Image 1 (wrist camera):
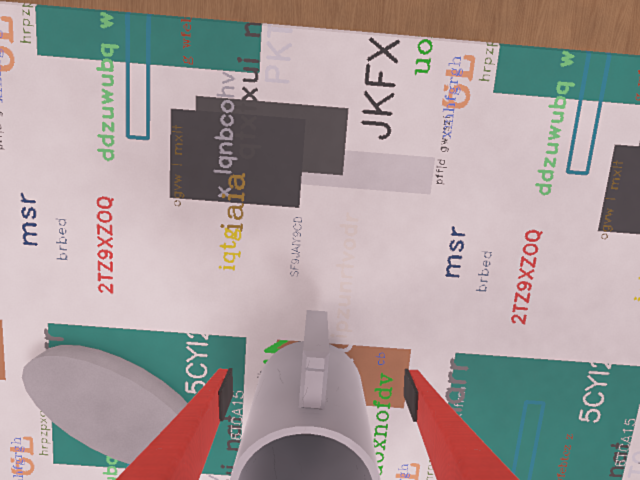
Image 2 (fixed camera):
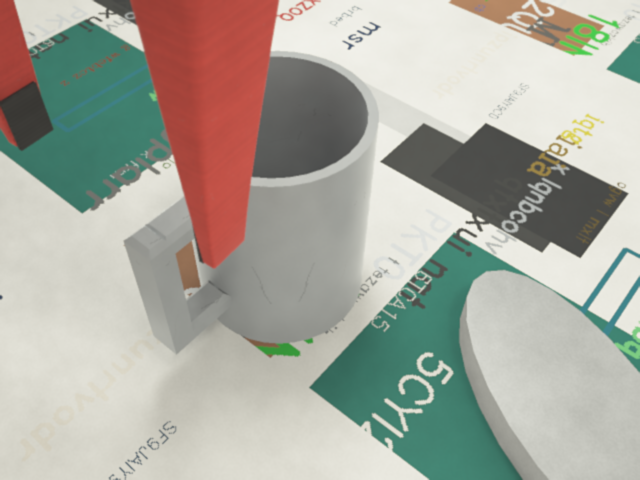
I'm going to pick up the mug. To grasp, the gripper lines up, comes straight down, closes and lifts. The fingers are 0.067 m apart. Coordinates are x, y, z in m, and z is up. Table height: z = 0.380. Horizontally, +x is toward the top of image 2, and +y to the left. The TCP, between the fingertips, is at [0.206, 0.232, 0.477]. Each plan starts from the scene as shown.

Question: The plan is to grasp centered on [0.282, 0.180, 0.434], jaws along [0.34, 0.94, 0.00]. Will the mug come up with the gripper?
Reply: No

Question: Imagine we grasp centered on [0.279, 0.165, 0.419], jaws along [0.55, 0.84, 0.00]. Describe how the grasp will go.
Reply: A finger catches its edge, and pushes it aside.

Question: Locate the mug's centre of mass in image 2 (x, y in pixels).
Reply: [267, 223]

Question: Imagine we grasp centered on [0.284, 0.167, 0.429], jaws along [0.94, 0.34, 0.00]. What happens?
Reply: A finger hits the mug on the way in.

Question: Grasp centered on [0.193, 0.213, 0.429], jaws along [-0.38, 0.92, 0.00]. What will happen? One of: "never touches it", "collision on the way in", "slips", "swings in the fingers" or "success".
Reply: never touches it

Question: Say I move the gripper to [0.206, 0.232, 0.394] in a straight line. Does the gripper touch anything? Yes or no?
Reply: No

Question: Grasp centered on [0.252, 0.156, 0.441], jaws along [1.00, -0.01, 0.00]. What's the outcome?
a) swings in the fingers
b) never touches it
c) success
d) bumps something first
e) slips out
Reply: e

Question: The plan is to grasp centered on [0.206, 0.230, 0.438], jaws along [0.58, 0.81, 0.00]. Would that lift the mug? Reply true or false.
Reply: true

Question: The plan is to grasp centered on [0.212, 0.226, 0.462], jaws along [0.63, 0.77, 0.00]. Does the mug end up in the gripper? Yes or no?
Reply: No

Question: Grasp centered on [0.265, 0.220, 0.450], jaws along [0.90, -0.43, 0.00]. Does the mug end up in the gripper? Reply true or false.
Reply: false

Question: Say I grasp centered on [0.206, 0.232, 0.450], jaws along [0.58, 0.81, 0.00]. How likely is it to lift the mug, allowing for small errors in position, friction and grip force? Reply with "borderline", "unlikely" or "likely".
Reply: likely
